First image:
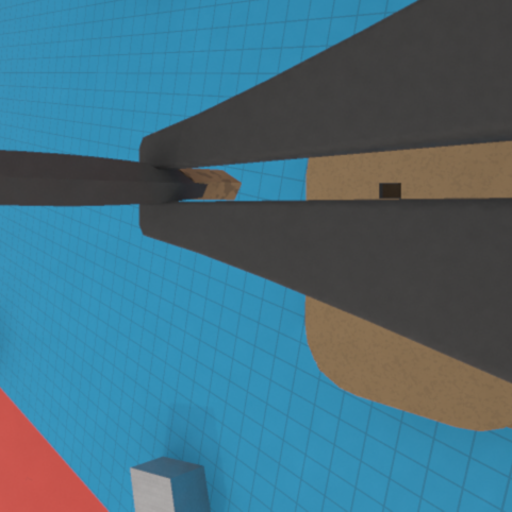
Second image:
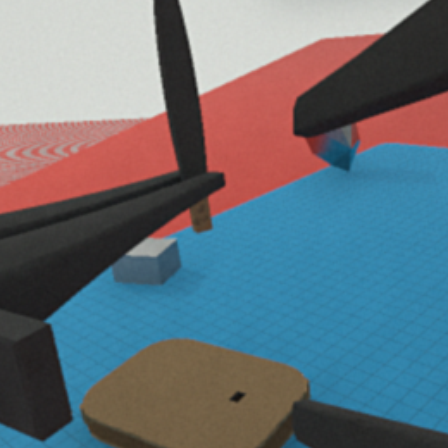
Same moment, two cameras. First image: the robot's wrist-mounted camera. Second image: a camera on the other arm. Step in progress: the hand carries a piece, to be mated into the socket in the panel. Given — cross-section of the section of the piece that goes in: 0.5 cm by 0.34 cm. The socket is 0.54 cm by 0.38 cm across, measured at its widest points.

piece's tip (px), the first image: [229, 184]
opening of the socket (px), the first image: [389, 190]
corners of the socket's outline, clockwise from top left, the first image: [379, 183], [400, 182], [400, 198], [379, 198]
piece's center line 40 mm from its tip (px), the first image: [26, 177]
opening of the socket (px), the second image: [237, 396]
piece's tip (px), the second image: [202, 230]
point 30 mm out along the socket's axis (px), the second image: [226, 320]
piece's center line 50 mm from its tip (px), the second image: [174, 50]
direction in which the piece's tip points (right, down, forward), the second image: [0.11, 0.90, 0.43]
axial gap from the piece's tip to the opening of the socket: 62.8 mm
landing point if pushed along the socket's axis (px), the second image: [230, 403]
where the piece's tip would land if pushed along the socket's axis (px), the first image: [406, 191]

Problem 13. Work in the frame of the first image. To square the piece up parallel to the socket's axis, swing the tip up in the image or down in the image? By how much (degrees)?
0 degrees

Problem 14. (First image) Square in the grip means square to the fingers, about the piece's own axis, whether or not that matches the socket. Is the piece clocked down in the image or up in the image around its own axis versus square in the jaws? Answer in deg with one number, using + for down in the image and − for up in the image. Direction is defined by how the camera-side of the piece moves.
30

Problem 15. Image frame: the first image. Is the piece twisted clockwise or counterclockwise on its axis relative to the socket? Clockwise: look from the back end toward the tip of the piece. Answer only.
clockwise

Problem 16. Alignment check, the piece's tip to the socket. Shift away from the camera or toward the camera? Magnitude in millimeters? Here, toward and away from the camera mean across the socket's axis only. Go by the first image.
away, 4.1 mm

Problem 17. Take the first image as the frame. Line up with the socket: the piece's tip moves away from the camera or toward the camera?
away

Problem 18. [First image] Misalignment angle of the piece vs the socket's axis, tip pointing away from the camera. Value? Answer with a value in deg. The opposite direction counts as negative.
0

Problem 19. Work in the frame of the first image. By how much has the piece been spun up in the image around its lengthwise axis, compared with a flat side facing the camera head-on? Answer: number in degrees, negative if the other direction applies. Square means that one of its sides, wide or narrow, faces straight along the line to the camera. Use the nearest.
-26
